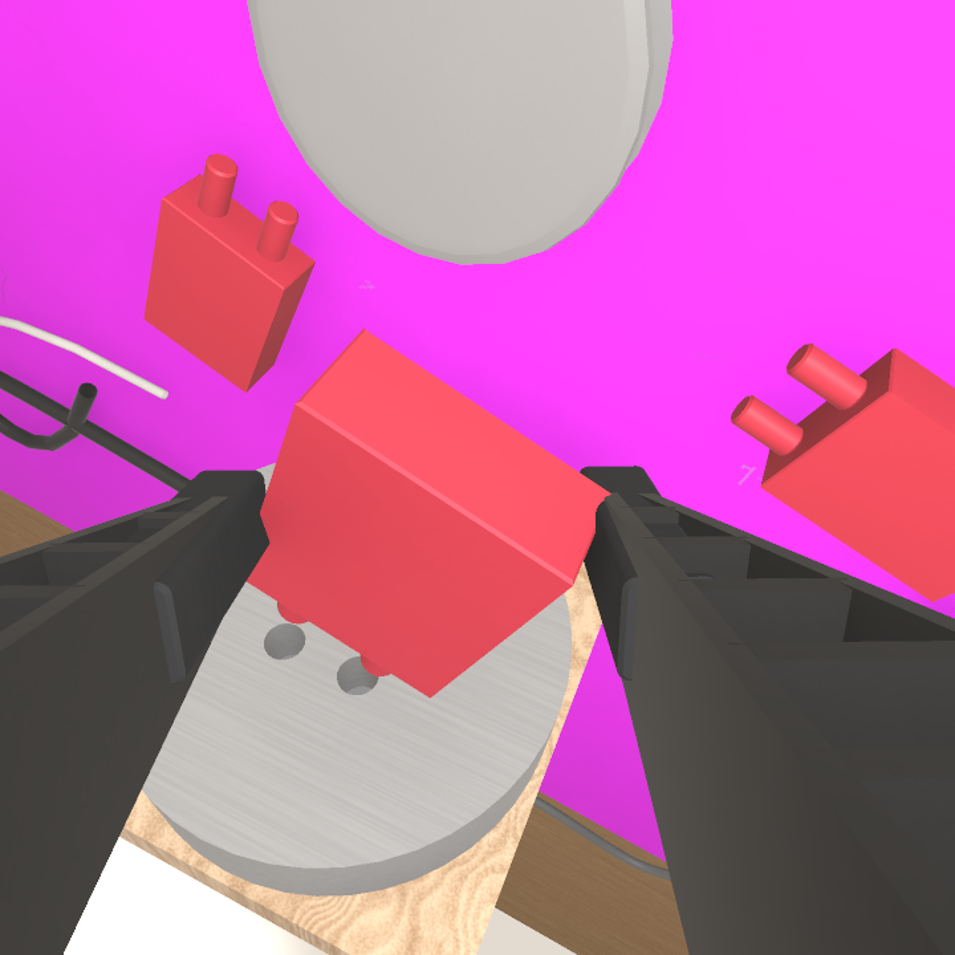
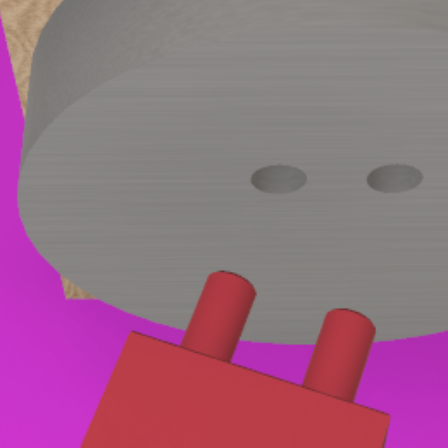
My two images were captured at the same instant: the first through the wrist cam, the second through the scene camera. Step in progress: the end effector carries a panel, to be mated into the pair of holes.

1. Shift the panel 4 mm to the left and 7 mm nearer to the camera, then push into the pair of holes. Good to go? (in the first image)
Not yet. That move goes the wrong way. Tilt the panel's back end 15 degrees to the left and 13 degrees further from the camera, pivoting on its tip. Shift the panel 4 mm to the left and 7 mm further from the camera. Then push it straight in.

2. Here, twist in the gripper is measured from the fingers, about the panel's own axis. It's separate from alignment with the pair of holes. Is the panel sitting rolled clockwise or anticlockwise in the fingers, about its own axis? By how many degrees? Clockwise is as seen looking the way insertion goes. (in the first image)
26 degrees clockwise

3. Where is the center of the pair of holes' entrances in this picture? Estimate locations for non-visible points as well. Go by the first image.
(320, 658)

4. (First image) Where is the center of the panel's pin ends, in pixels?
(338, 631)

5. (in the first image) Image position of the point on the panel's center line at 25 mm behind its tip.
(376, 577)

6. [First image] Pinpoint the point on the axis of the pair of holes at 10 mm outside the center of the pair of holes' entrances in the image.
(316, 634)

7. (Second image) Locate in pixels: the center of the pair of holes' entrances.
(336, 179)

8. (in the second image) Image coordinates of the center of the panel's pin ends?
(292, 301)

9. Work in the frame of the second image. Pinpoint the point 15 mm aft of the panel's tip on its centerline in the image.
(256, 398)

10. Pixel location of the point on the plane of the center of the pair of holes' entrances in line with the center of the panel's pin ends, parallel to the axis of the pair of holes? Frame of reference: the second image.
(288, 170)

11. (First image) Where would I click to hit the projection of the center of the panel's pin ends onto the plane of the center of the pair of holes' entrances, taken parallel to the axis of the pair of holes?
(344, 683)

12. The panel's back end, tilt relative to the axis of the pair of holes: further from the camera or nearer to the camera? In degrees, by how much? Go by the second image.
1 degree nearer
